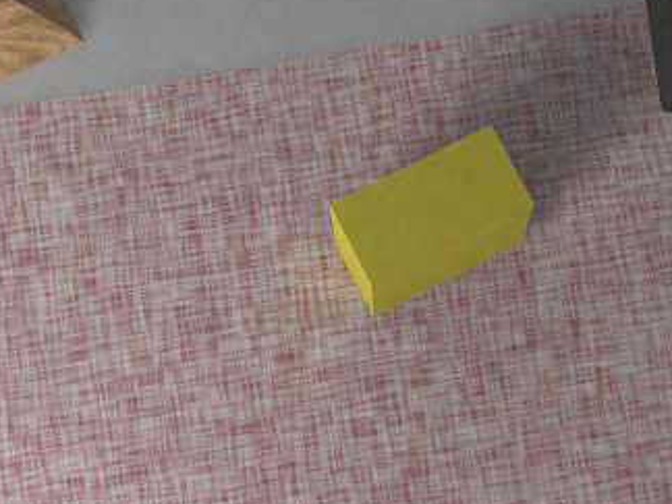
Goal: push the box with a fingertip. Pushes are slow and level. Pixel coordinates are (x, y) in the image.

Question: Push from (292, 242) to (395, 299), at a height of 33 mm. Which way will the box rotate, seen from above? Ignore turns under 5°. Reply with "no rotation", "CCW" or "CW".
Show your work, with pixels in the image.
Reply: In the image, it goes mostly right.
The center of mass is at (430, 224).
The push's line passes below the center of mass.
Pushing right, below the center of mass, turns it counterclockwise.
Answer: CCW
